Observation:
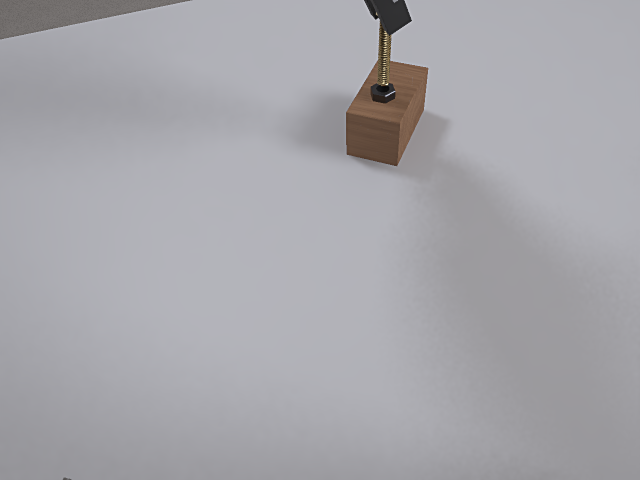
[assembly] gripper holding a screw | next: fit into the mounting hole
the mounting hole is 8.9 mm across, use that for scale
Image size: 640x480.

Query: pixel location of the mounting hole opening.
[382, 88]
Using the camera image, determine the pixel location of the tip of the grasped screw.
[383, 82]
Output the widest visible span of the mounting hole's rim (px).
14
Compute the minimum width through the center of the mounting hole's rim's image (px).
8
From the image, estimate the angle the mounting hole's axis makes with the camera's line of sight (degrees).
55
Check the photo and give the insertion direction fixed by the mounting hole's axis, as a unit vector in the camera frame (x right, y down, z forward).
[0.04, 0.66, 0.75]
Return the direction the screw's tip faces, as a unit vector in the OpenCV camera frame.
[0.04, 0.66, 0.75]
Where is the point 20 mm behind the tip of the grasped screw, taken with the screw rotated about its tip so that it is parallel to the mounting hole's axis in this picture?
[384, 55]
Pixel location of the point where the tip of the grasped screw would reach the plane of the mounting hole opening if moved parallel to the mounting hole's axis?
[382, 88]
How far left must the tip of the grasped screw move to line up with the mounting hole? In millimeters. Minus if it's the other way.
0.0
